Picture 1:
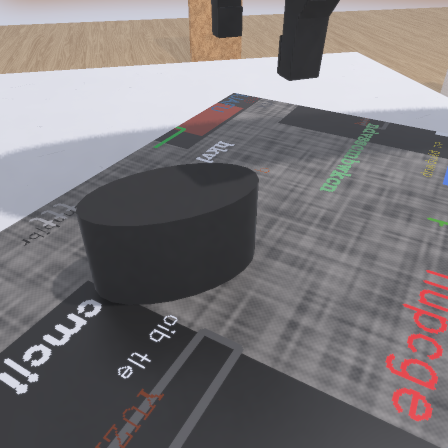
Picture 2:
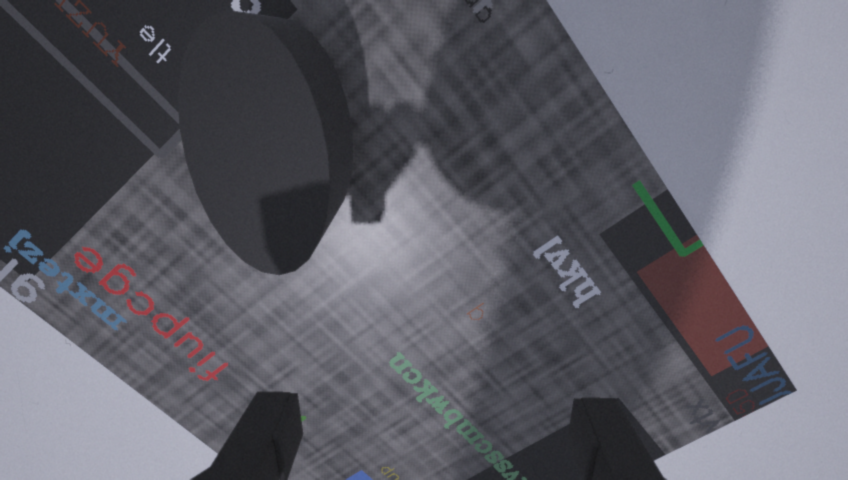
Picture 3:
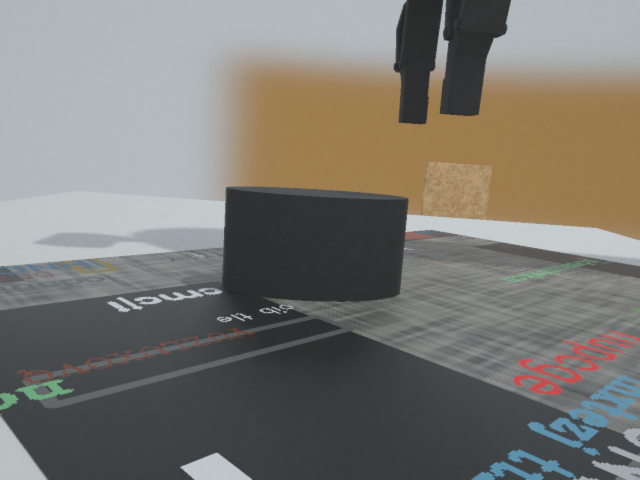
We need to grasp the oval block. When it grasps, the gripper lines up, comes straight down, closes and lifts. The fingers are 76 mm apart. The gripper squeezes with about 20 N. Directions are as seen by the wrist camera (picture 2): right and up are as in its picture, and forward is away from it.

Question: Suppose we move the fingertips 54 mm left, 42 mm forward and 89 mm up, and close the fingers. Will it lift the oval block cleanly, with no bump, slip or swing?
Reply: Yes.

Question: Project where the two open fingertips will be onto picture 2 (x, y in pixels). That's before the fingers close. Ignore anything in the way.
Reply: [186, 134] and [387, 135]

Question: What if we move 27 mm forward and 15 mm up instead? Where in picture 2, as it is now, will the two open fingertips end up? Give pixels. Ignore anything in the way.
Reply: [321, 340] and [544, 344]

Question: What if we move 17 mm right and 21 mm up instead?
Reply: [359, 339] and [629, 343]

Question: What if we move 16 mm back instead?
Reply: [284, 436] and [589, 443]
